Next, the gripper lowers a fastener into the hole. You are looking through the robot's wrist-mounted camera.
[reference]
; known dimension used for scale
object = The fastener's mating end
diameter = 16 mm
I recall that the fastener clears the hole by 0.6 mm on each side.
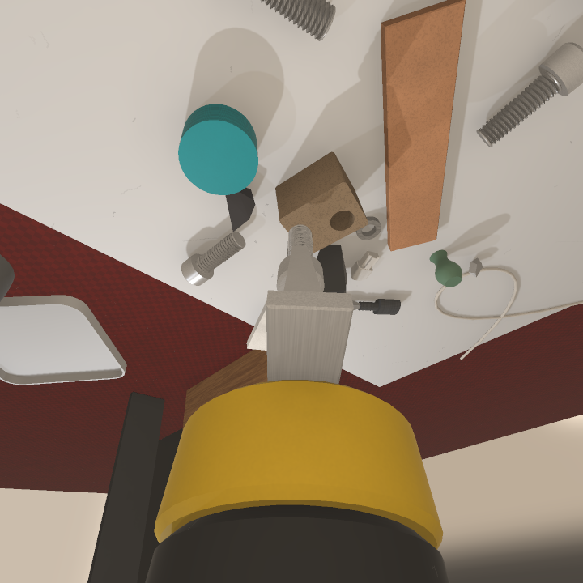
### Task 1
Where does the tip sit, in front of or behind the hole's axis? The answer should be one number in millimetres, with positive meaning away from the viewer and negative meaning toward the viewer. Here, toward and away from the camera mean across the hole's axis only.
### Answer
-9.5
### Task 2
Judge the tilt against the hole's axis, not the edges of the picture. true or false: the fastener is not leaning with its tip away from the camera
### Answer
false
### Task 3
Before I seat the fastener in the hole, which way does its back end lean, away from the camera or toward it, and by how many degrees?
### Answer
Toward the camera, by 13.5 degrees.
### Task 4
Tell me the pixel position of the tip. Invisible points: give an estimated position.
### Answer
[300, 234]
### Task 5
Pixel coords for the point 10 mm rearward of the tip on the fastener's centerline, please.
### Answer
[300, 242]
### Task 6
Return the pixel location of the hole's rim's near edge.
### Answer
[340, 211]
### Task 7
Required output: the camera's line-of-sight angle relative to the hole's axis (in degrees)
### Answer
39.9°
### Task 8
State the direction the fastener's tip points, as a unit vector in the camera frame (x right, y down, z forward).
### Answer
[0.02, -0.61, 0.79]
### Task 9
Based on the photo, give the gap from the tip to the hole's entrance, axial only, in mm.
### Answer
13.3 mm
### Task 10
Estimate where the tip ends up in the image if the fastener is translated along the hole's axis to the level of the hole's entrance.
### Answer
[297, 222]
